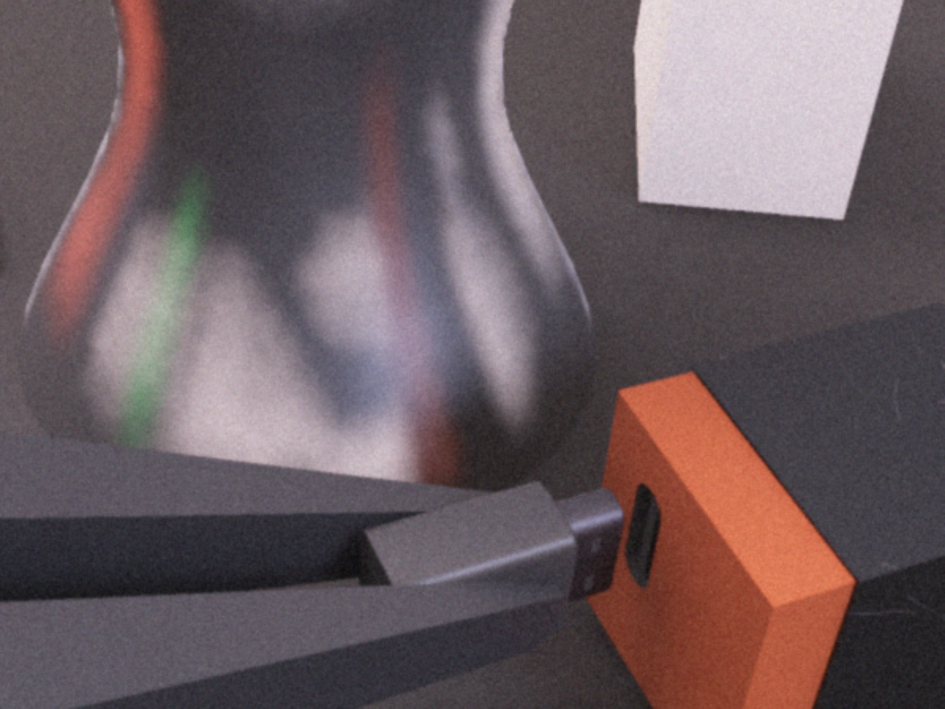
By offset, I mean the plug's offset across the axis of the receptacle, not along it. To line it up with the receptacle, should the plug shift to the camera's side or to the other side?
the other side
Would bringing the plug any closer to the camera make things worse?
Yes
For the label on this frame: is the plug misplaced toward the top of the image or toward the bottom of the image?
Top
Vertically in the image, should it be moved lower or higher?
Lower
